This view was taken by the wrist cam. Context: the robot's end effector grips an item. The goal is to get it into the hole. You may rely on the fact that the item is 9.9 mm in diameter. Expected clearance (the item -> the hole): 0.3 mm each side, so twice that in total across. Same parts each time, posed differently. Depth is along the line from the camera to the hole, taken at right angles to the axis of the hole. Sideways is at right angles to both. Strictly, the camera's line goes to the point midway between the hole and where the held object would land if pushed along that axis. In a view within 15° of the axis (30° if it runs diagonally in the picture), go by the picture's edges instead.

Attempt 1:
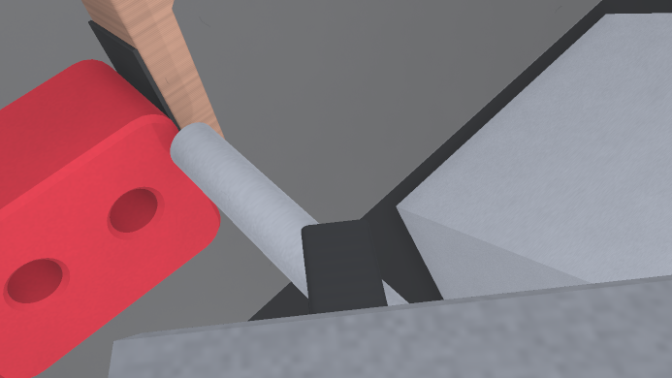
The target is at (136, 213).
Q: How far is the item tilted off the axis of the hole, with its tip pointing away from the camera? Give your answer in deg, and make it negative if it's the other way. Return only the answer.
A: -2
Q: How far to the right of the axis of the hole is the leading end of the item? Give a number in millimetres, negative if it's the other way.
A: 17.4
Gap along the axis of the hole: 1.2 mm

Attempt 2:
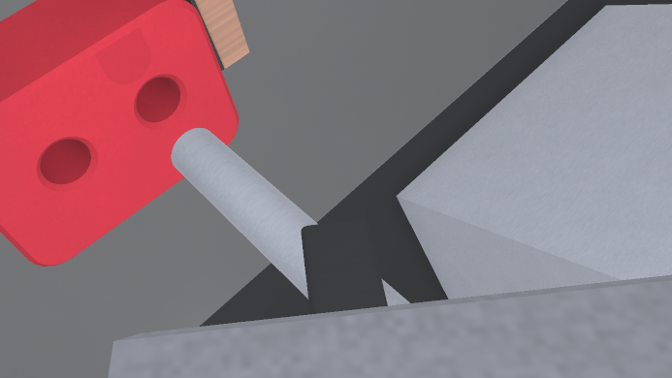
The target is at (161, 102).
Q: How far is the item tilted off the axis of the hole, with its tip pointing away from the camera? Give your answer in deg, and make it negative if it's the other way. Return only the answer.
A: -1
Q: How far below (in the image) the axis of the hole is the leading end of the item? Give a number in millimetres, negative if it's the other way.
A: 3.0
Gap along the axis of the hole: 14.9 mm

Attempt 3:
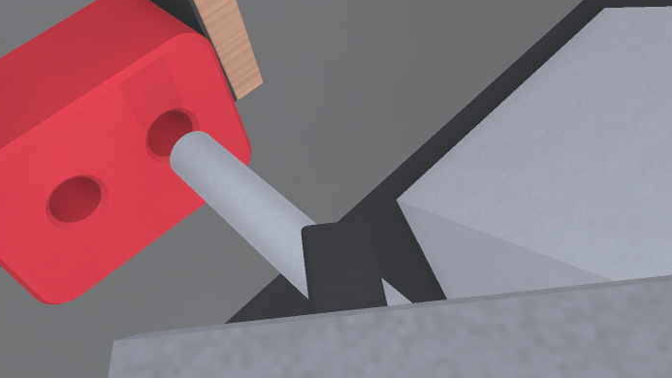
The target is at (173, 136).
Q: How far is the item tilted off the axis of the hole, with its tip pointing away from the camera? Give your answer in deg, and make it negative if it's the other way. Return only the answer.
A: 0
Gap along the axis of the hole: 6.5 mm

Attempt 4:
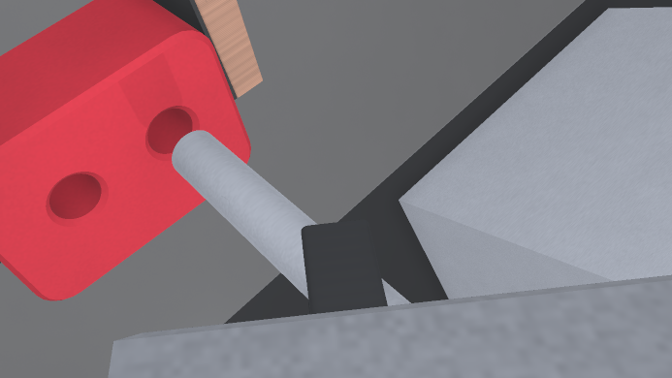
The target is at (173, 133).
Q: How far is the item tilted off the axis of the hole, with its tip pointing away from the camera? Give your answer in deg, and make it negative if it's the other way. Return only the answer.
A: 0
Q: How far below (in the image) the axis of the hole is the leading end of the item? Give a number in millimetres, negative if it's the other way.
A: 0.0
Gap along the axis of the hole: 7.3 mm

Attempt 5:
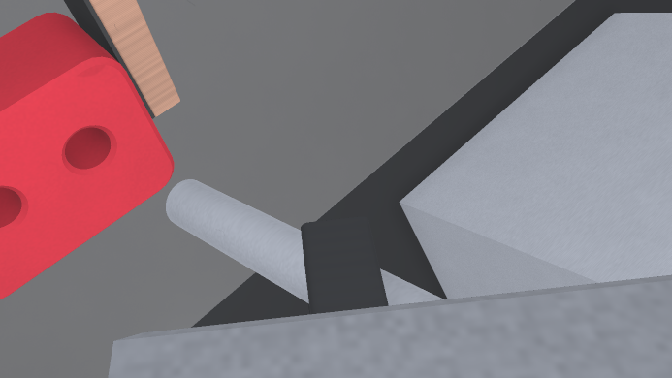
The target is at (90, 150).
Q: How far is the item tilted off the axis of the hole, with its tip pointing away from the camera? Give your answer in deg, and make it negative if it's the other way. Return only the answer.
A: 10
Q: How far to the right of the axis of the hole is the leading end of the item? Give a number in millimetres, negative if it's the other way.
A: 7.9
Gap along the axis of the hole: 25.1 mm

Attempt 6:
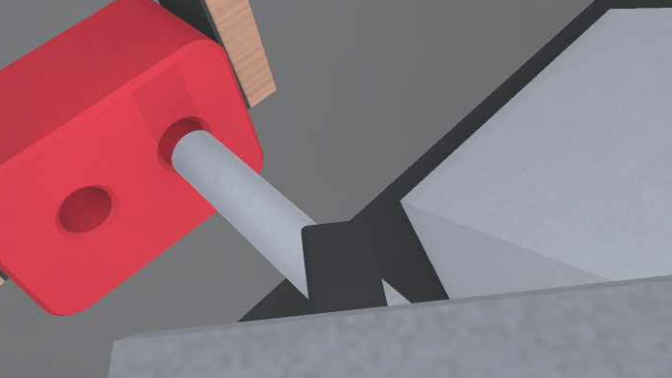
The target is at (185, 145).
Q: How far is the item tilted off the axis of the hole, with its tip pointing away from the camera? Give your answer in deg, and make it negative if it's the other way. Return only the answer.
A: 0
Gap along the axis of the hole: 2.1 mm

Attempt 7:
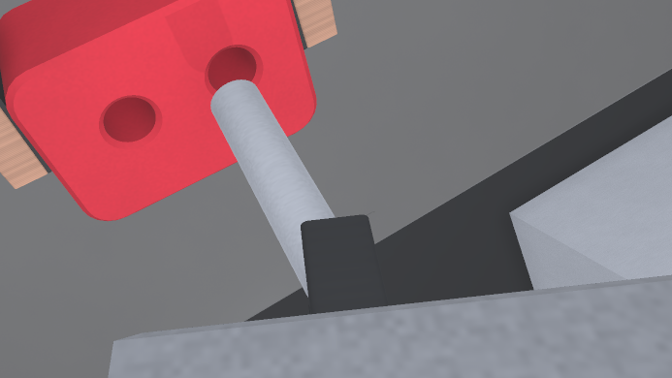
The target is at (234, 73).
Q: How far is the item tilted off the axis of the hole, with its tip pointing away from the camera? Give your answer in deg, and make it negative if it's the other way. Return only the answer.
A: -9
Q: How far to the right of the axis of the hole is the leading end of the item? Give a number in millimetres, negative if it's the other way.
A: -2.9
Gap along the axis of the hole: 7.6 mm

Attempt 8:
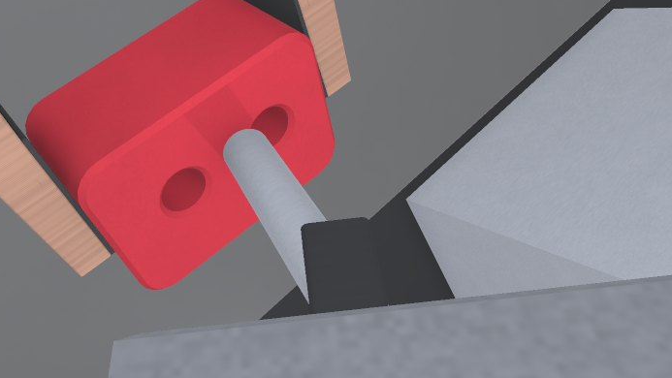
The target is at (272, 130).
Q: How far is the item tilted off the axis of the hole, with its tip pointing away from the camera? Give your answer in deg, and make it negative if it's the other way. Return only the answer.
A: 13
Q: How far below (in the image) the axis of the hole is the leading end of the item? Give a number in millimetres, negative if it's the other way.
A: 6.5
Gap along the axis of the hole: 1.2 mm
